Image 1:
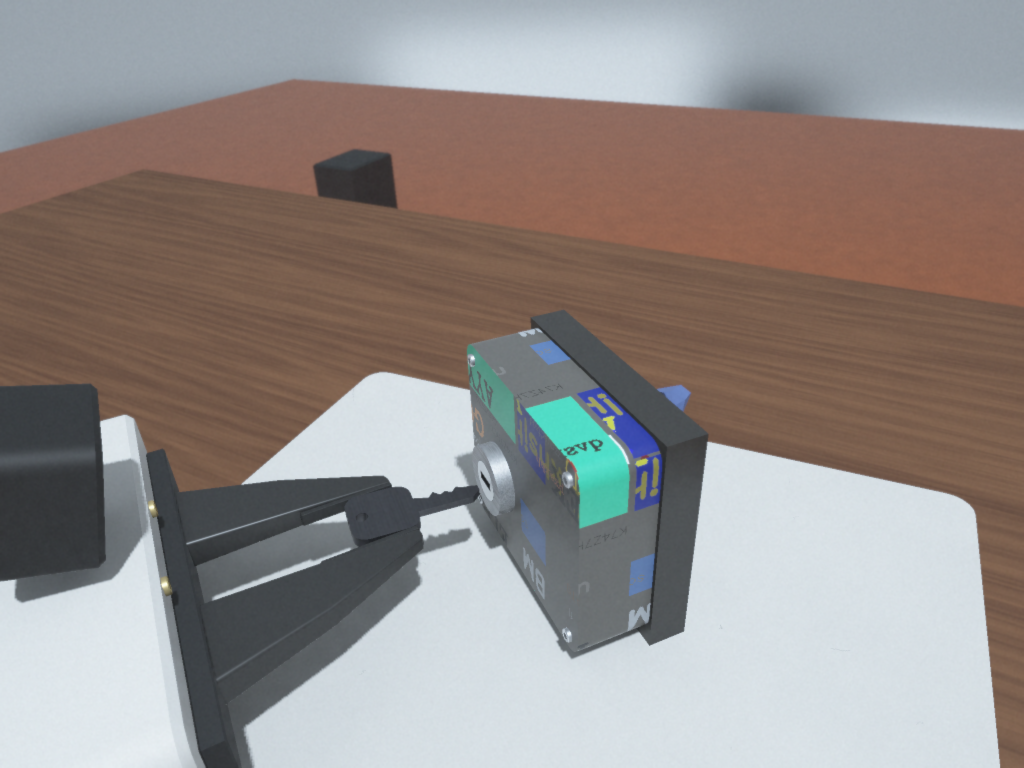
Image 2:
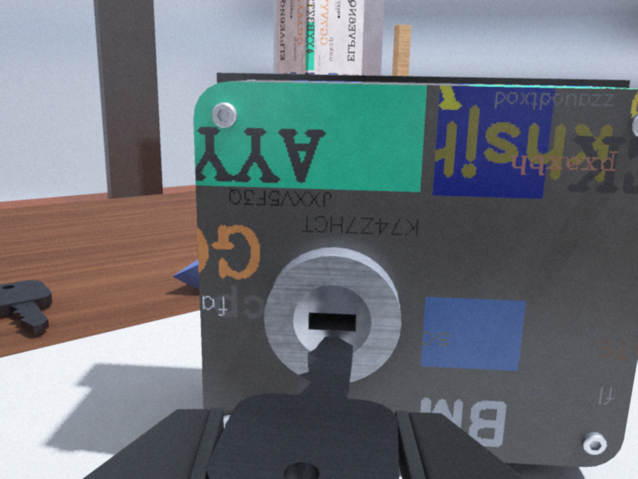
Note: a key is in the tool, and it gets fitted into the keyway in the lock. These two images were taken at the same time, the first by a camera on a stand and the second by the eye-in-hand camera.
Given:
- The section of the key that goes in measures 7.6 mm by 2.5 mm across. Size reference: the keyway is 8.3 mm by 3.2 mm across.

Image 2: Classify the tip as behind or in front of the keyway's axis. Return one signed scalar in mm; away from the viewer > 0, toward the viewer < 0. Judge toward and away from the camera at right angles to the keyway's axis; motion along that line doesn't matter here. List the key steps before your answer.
Image 2: tip at (331, 343), keyway at (332, 321)
Image 1: tip at (478, 490), keyway at (485, 480)
Let g be the gap along the axis, d the offset away from image 2's camera, and s the offset to the right in image 2
s ≈ 0.3 mm
In image 2 it looks 3.7 mm out along the axis: 0.39 g + 0.92 d = 3.7
In image 1 it looks 3.1 mm out along the axis: 0.97 g + 0.18 d - 0.18 s = 3.1
Solving: g = 2.7 mm, d = 2.9 mm
=> 2.9
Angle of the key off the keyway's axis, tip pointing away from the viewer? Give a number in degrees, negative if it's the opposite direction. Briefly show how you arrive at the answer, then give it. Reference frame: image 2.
If it were straight, the key would be seen about 25° from end-on
It's seen about 25° from end-on
Its rear end leans 25 - 25 = 0°
=> 0
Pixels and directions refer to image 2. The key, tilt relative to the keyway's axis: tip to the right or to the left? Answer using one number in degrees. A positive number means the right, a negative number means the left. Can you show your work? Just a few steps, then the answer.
Tip at (331, 343)
30 mm back along its center line: (310, 443)
If it were straight, that would be at (320, 446)
The difference has a component of 10.1 px to the left
At about 8.09 px/mm, that's 10.1 / 8.09 = 1.2 mm
Its rear end leans asin(1.2 / 30) = 2° that way, so its tip points to the right
=> 2
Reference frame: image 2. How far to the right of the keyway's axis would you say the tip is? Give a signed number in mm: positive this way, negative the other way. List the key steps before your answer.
Tip at (331, 343), keyway at (332, 321)
Gap along the axis ≈ 2.7 mm
Pushed straight in, it lands at (332, 337)
Its miss has a component of 1.9 px to the right
Scale that way ≈ 5.75 px/mm
Offset = 1.9 / 5.75 = 0.3 mm
=> 0.3
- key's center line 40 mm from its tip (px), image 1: (357, 522)
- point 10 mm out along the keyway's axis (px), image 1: (456, 489)
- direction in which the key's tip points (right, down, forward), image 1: [0.93, -0.21, 0.29]
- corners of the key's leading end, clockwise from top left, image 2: (325, 336), (338, 337), (338, 351), (324, 350)
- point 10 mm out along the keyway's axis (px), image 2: (329, 346)
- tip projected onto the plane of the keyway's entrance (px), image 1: (486, 487)
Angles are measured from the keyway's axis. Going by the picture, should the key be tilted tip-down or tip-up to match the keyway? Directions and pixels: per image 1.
tip-up
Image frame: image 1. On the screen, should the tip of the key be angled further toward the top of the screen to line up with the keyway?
Yes
